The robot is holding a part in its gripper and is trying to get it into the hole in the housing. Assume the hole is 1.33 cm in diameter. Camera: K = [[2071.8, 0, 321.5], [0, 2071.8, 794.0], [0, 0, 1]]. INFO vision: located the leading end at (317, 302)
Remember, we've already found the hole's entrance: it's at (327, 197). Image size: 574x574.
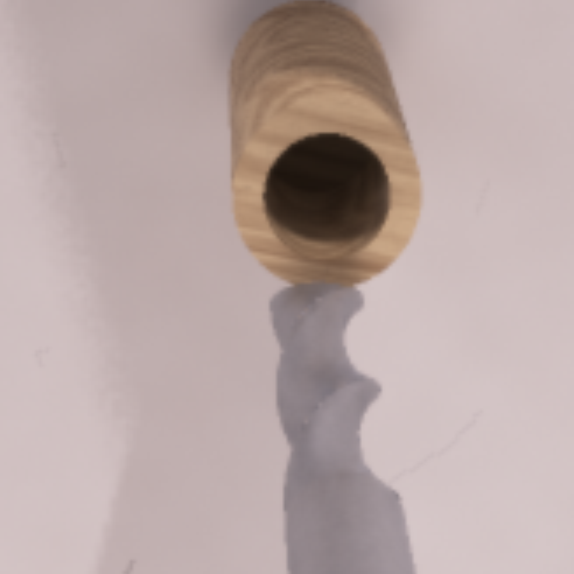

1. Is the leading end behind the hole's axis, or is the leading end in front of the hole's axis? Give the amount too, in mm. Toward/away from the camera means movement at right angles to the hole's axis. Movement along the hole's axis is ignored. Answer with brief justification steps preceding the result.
Leading end at (317, 302), hole at (327, 197)
Gap along the axis ≈ 0.2 mm
Pushed straight in, it lands at (317, 302)
Its miss has a component of 102.1 px away from the viewer
Scale that way ≈ 9.33 px/mm
Offset = 102.1 / 9.33 = 10.9 mm
Answer: 10.9 mm behind

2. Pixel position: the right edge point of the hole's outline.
(390, 188)

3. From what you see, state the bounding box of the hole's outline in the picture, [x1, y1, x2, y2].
[263, 133, 390, 260]

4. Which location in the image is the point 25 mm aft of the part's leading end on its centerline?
(328, 390)

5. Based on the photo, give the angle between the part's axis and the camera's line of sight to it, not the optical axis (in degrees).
19

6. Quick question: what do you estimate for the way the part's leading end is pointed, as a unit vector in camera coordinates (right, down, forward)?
[-0.04, -0.54, 0.84]

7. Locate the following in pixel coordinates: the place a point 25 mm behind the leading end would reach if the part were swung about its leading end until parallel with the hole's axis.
(328, 390)
